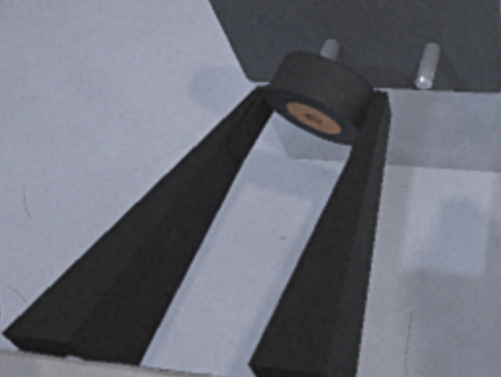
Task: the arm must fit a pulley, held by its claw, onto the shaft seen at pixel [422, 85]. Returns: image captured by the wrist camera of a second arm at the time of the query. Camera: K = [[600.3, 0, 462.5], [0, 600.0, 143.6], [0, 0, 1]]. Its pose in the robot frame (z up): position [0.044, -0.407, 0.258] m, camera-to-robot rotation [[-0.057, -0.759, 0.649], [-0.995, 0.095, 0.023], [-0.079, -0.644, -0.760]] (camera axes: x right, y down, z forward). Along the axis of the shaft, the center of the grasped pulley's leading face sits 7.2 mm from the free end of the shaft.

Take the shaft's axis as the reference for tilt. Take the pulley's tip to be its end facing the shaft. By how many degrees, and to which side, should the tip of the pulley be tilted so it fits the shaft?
7° to the left

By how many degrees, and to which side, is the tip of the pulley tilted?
7° to the right

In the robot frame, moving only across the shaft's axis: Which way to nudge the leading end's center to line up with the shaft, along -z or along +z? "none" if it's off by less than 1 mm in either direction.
-z

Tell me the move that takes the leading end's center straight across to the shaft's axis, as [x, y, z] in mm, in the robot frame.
[-6.9, -33.3, -6.7]

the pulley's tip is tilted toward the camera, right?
yes

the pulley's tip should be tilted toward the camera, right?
no

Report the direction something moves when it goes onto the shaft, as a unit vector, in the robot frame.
[0.98, -0.20, 0.00]
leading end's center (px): [333, 82]
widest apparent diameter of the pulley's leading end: 108 px
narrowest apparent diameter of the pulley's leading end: 38 px
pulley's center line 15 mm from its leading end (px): [316, 114]
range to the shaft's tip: 24.3 cm
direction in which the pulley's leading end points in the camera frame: [0.36, -0.86, 0.36]
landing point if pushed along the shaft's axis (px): [338, 69]
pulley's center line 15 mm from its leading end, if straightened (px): [321, 109]
